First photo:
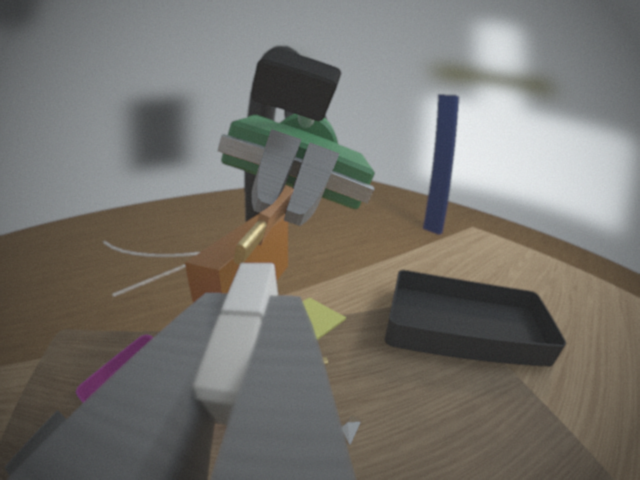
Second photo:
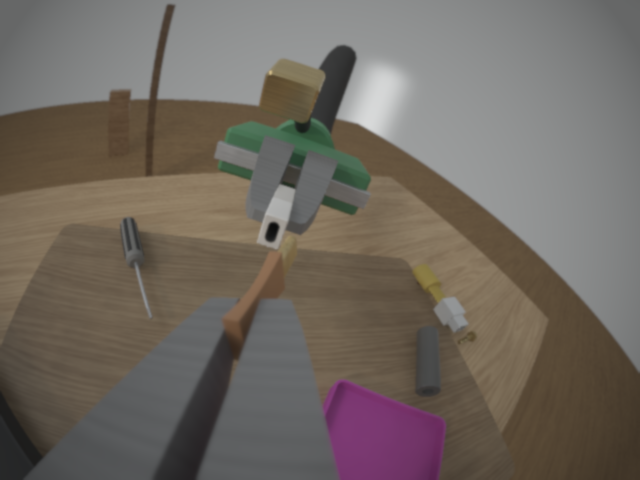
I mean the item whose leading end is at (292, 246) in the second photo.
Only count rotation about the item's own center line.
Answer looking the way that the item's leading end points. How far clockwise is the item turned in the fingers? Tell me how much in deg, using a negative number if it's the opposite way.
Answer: 0
